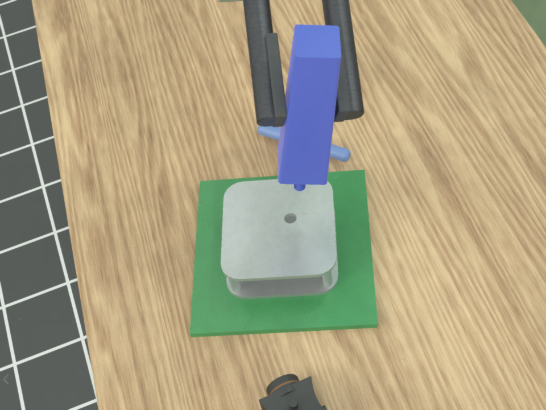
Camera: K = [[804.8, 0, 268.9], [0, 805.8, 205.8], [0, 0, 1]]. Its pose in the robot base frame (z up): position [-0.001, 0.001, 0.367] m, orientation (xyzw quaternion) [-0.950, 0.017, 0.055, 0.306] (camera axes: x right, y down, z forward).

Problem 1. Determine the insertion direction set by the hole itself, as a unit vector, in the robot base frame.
[0.00, 0.00, -1.00]
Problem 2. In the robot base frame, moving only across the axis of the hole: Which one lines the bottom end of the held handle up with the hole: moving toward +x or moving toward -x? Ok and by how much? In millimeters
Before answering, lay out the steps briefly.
Move to the right ≈ -7.1 mm, along [0.99, 0.11, 0.00]
Move away from the viewer ≈ -0.3 mm, along [-0.11, 0.99, 0.00]
x: -7.1 × 0.99 + -0.3 × -0.11 = -7.0 mm
So: 7.0 mm -x
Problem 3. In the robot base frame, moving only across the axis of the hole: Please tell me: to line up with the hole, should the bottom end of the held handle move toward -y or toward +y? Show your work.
Move to the right ≈ -7.1 mm, along [0.99, 0.11, 0.00]
Move away from the viewer ≈ -0.3 mm, along [-0.11, 0.99, 0.00]
y: -7.1 × 0.11 + -0.3 × 0.99 = -1.1 mm
So: -y
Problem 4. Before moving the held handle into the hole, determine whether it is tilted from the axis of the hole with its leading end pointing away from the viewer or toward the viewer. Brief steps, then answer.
Leading end at [299, 186]
50 mm back along its center line: [307, 121]
If it were straight, that would be at [289, 119]
The difference has a component of 3.8 px toward the viewer
At about 1.69 px/mm, that's 3.8 / 1.69 = 2.2 mm
Its rear end leans asin(2.2 / 50) = 3° that way, so its leading end points away from the viewer
So: Away
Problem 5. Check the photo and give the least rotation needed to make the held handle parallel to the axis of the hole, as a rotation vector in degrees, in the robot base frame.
[-2, -9, 0]
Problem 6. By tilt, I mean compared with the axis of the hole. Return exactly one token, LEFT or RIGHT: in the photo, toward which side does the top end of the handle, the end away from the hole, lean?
RIGHT
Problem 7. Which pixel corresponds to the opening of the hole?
[290, 218]
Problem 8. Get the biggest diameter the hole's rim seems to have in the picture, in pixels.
13
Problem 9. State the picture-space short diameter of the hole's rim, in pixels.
10
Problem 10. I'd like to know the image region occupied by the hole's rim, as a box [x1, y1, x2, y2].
[284, 213, 296, 223]
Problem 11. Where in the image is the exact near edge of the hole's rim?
[291, 223]
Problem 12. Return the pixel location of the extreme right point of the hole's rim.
[296, 217]
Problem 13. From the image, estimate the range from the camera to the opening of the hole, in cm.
41.9 cm
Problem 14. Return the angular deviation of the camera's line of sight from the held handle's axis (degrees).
36
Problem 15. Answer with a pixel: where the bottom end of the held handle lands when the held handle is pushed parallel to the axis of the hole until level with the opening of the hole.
[303, 215]
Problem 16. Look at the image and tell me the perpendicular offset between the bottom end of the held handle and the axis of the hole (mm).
7.1
